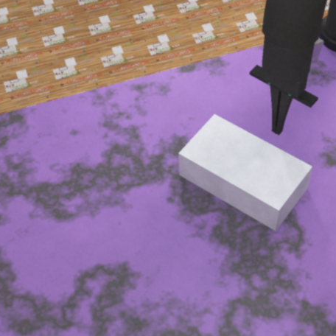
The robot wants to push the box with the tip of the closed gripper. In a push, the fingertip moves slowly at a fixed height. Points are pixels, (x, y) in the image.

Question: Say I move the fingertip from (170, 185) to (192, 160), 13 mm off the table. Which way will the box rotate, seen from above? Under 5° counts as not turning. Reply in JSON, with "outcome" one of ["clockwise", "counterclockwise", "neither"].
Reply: {"outcome": "clockwise"}
